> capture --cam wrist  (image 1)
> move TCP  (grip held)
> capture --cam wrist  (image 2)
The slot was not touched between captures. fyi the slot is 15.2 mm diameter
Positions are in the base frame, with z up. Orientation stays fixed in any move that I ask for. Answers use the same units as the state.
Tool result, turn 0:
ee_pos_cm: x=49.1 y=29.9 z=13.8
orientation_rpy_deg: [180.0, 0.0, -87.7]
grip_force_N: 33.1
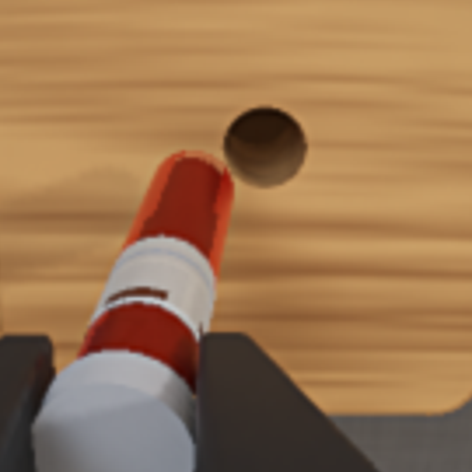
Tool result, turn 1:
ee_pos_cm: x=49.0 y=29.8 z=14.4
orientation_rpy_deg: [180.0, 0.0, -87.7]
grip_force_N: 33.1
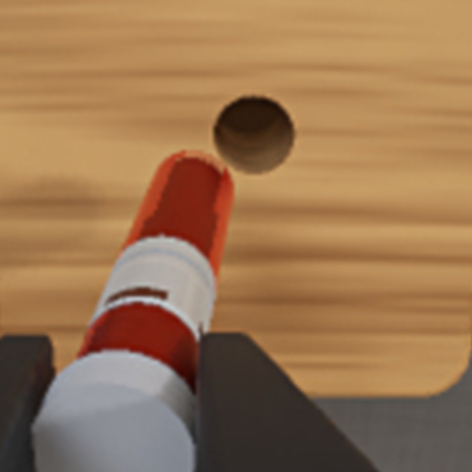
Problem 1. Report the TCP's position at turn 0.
x=49.1 y=29.9 z=13.8
